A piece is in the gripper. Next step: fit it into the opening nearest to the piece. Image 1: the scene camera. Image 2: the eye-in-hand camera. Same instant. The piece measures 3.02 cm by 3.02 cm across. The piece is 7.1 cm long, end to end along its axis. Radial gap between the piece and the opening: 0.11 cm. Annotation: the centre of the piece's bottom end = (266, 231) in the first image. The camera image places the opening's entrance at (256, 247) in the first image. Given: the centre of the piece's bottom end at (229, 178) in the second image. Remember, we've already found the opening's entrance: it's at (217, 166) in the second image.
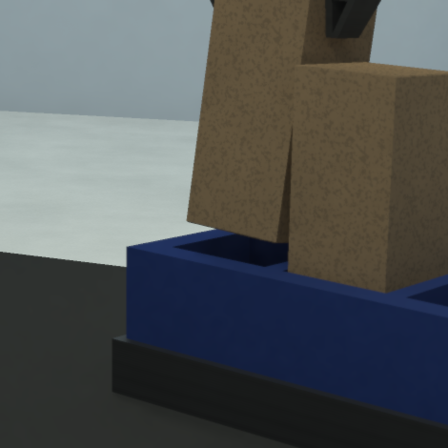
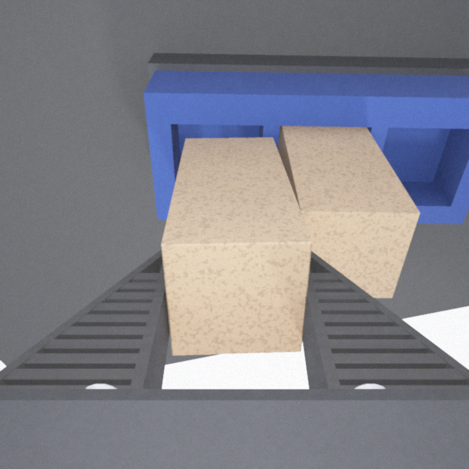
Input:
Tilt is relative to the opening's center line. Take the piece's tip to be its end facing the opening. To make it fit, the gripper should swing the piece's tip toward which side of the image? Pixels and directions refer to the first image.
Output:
Right
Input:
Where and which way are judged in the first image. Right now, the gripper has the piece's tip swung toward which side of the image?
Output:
Left
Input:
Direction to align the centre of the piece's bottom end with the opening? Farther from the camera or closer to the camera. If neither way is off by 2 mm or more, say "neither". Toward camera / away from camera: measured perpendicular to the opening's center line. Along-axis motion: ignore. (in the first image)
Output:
Farther
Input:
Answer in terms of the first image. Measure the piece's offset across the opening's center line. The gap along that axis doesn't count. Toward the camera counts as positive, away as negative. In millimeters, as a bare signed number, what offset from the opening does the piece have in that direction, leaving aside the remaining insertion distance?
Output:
4.4
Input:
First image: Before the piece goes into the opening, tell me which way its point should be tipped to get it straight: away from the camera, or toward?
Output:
Away
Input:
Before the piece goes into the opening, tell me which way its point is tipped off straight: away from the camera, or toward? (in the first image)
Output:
Toward
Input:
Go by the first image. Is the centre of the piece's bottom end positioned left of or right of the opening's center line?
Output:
Right
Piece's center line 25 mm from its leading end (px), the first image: (278, 139)
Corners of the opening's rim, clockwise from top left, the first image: (171, 246), (250, 230), (339, 248), (264, 267)
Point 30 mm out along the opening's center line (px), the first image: (259, 139)
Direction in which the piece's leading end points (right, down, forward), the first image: [-0.16, 0.98, 0.13]
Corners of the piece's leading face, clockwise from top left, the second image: (185, 138), (272, 137), (269, 214), (190, 216)
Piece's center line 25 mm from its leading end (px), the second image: (231, 208)
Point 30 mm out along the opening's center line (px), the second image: (214, 211)
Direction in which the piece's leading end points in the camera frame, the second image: [-0.03, -0.48, 0.87]
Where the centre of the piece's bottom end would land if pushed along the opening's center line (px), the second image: (229, 171)
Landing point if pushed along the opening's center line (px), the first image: (265, 251)
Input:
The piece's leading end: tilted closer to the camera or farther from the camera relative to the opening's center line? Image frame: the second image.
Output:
Farther
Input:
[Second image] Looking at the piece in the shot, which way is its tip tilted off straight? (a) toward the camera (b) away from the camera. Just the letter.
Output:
b
